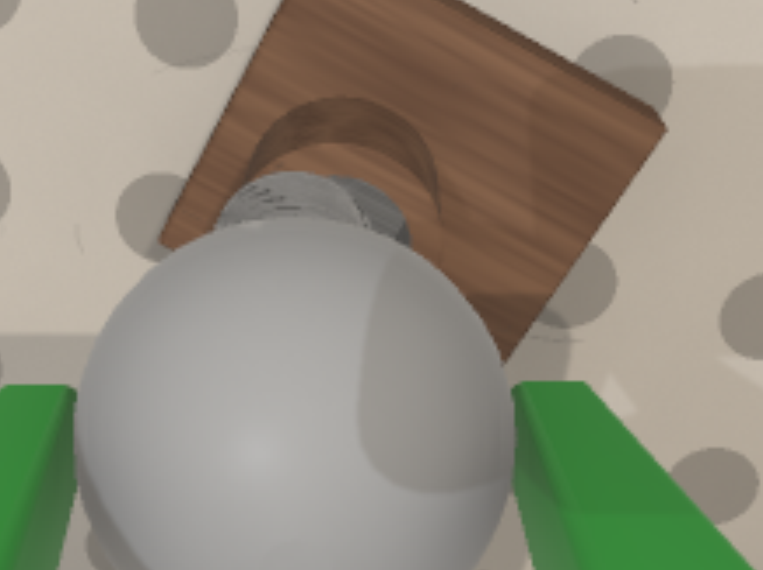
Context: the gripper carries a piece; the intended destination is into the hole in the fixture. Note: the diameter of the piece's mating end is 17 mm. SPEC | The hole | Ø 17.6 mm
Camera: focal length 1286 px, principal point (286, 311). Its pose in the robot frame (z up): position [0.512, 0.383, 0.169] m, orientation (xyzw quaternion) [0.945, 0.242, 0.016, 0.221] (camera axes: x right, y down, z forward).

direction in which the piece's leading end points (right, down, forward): [0.00, -0.44, 0.90]
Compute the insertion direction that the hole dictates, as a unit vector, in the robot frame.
[0.00, 0.00, -1.00]
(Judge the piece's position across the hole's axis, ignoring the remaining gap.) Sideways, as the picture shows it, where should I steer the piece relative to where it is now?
Further right
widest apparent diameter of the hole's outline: 151 px
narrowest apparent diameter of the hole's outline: 139 px
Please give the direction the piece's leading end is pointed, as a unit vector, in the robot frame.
[-0.08, -0.02, -1.00]
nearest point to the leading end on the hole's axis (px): (329, 302)
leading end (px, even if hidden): (292, 243)
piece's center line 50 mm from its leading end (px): (294, 532)
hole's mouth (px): (335, 247)
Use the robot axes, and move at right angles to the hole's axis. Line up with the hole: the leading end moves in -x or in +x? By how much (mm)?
+x, 7 mm
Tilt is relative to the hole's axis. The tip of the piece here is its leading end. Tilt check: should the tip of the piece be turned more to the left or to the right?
right
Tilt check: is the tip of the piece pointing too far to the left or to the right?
left
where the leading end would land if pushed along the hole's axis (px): (302, 193)
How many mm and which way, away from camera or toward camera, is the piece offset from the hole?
6 mm toward the camera.
